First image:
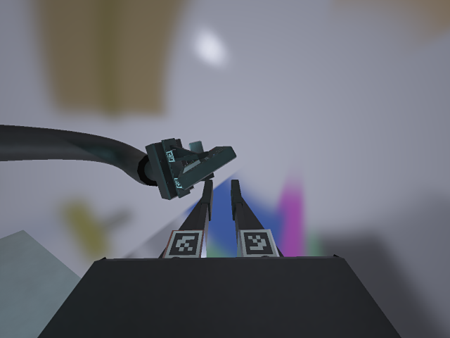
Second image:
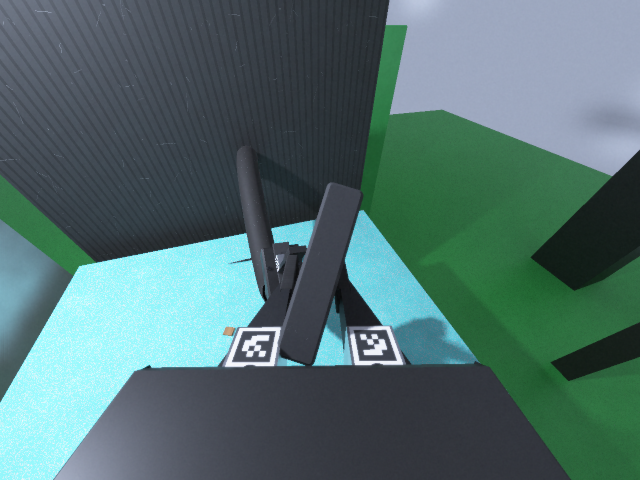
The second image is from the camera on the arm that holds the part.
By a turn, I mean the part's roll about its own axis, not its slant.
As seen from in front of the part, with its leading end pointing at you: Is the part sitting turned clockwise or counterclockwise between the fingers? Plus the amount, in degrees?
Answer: 18° counterclockwise

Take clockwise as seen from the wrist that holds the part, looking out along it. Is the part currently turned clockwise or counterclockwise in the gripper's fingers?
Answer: clockwise
